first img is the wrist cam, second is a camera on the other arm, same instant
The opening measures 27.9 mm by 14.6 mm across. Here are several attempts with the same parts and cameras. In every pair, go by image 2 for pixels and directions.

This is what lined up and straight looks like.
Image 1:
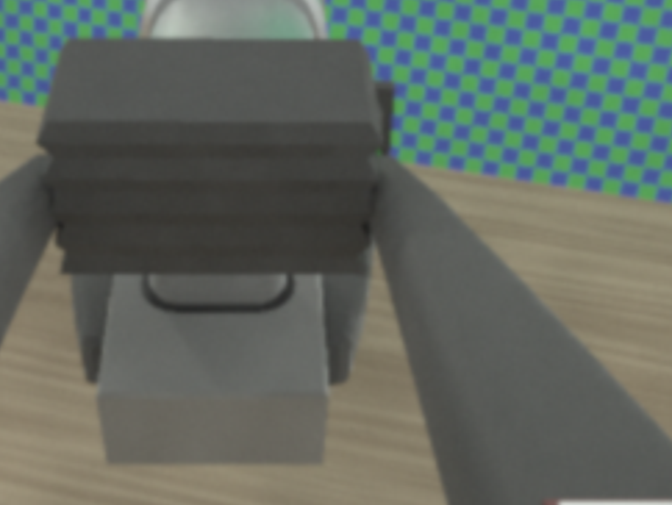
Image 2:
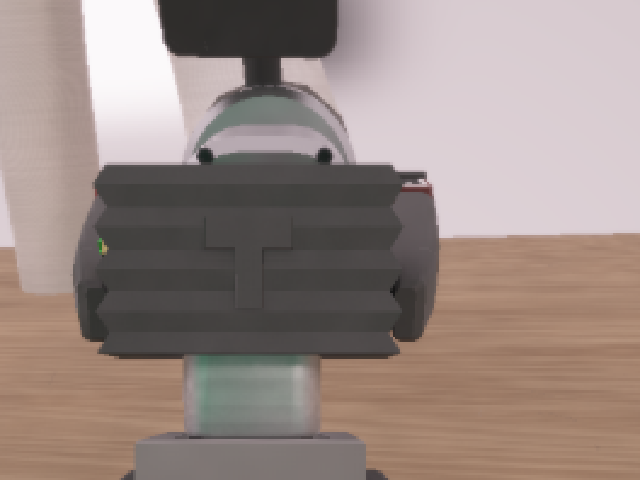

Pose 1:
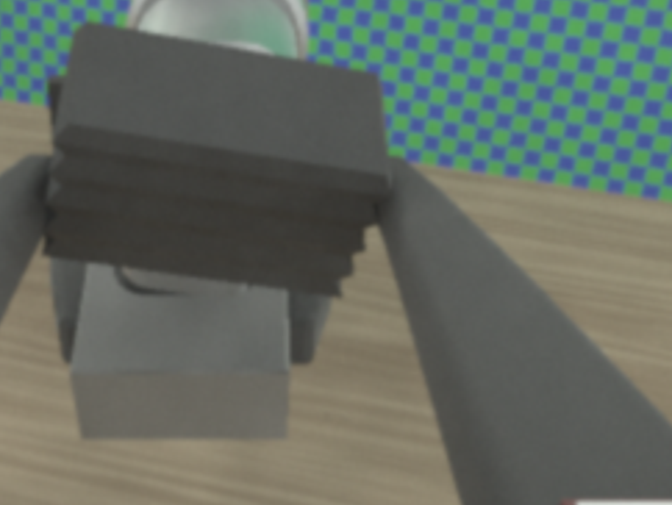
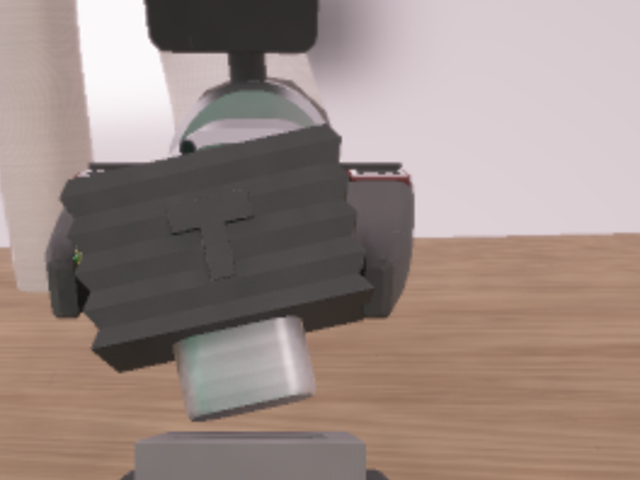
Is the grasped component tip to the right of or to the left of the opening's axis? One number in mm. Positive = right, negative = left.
0.1
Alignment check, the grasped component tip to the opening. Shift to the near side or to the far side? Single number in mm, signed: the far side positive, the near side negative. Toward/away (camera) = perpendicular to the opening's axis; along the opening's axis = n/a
-5.4
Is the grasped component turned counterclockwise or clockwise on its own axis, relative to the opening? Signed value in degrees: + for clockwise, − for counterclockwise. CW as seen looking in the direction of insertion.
0
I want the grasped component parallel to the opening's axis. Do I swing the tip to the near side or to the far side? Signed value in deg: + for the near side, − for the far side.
-9
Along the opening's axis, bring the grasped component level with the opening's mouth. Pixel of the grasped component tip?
(253, 435)

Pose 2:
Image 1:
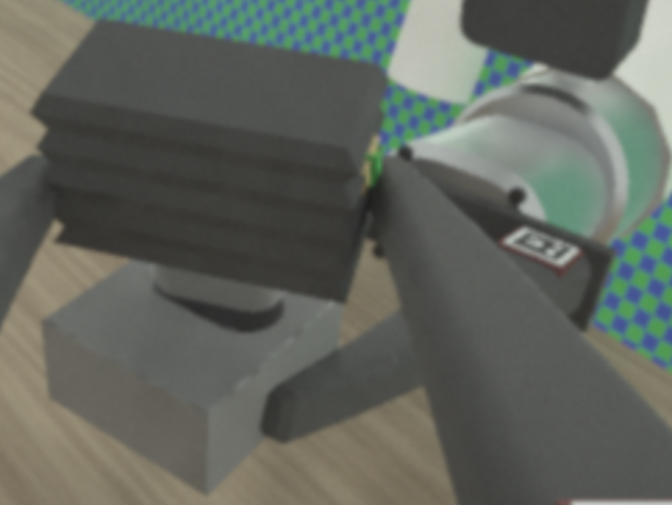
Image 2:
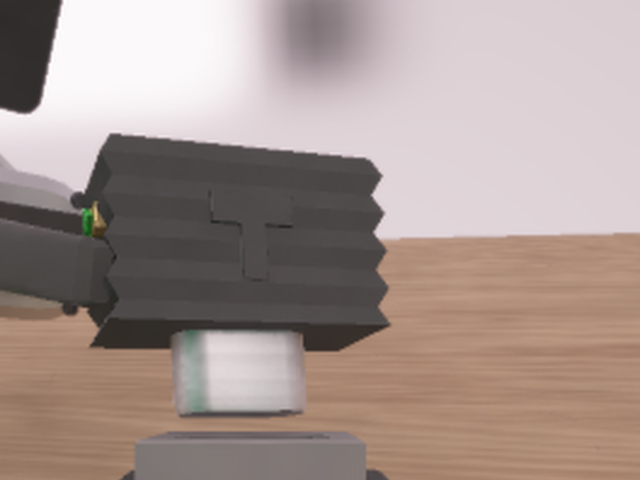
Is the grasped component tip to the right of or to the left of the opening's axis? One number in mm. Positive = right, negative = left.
-1.8
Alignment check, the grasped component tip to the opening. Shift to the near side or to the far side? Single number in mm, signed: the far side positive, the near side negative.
-1.5
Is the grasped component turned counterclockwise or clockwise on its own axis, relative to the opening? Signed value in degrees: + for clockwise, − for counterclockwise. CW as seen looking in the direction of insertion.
-21
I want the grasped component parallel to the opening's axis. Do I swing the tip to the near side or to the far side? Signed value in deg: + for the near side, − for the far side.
-8
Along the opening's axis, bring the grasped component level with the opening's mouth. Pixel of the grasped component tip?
(242, 436)

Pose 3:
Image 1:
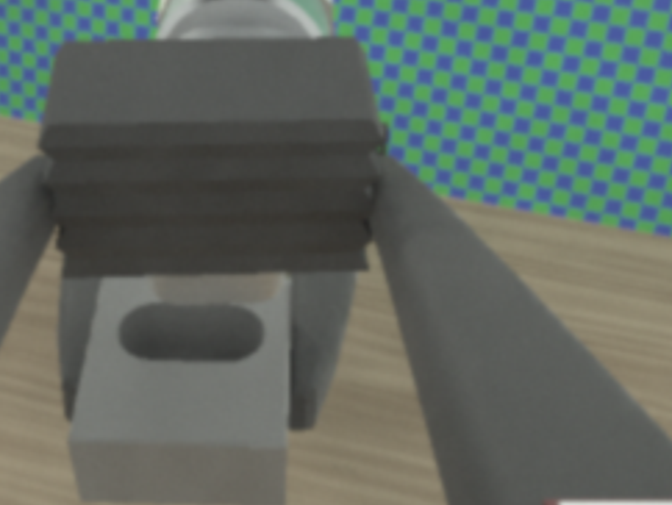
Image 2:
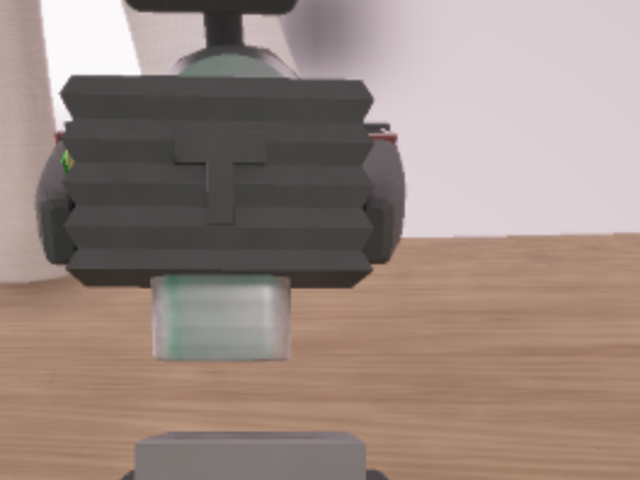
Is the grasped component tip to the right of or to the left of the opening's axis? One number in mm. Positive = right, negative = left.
-5.2
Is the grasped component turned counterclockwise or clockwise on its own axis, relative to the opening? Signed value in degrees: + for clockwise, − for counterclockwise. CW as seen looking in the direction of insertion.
-5
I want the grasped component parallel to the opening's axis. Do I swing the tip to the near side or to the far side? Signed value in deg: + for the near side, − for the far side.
0
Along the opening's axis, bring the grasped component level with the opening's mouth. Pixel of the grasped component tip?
(223, 436)

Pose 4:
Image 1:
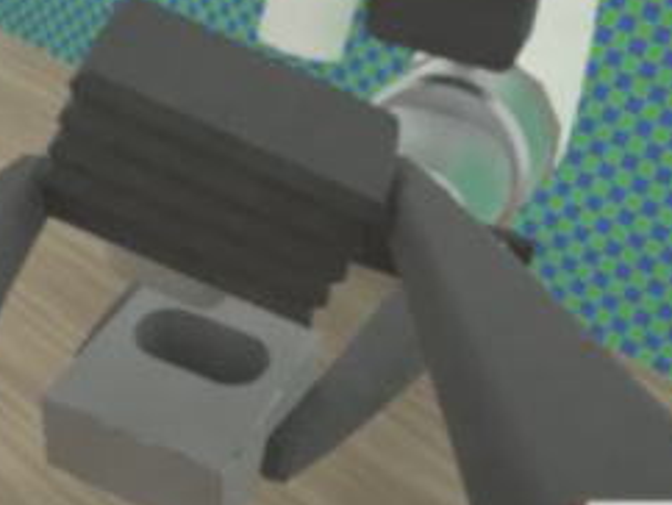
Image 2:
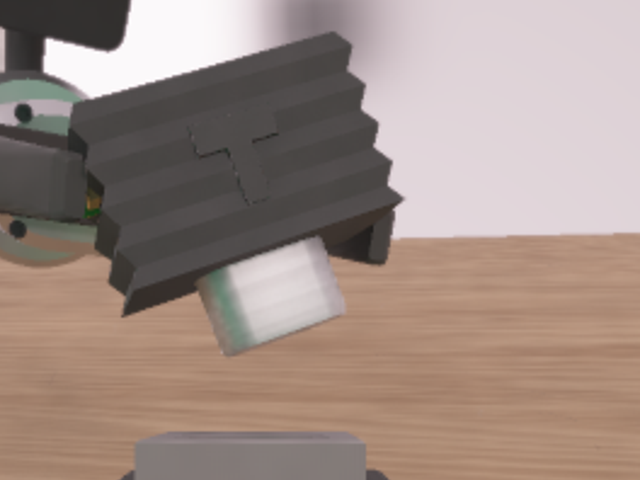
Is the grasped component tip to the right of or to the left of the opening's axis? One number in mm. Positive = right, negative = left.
6.2
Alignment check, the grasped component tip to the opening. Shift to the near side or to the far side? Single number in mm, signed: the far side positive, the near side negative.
-2.9
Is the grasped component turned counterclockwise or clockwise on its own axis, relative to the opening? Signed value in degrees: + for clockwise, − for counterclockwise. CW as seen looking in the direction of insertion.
-16
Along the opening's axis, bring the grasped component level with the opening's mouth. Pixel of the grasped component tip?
(286, 435)
